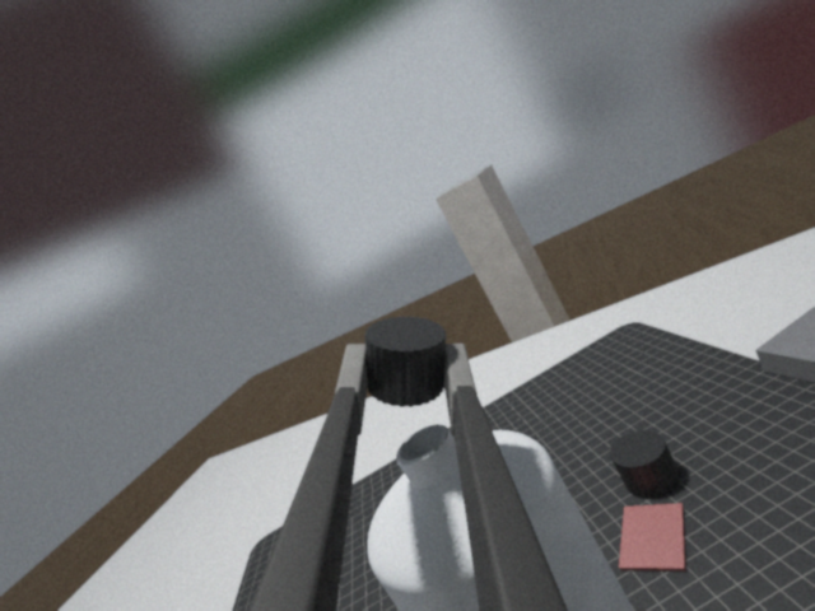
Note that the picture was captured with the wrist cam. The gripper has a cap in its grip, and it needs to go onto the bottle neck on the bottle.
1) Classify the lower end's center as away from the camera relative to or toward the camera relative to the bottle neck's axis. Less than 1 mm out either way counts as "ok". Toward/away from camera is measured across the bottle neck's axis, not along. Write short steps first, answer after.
Lower end at [405, 385], bottle neck at [421, 442]
Gap along the axis ≈ 16.7 mm
Pushed straight on, it lands at [430, 426]
Its miss has a component of 9.0 px away from the camera
Scale that way ≈ 1.36 px/mm
Offset = 9.0 / 1.36 = 6.6 mm
Answer: away
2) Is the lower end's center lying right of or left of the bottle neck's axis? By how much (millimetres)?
5.3 mm right
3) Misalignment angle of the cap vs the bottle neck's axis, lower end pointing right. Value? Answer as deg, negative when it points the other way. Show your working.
Lower end at [405, 385]
10 mm back along its center line: [405, 357]
If it were straight, that would be at [390, 359]
The difference has a component of 13.6 px right
At about 3.15 px/mm, that's 13.6 / 3.15 = 4.3 mm
Its rear end leans asin(4.3 / 10) = 25° that way, so its lower end points left
Answer: -25
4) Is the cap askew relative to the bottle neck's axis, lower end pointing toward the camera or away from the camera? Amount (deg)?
17 degrees away
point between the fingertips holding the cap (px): [405, 362]
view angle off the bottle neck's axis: 64 degrees
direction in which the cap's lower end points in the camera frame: [0.01, 0.93, 0.38]
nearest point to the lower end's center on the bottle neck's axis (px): [395, 400]
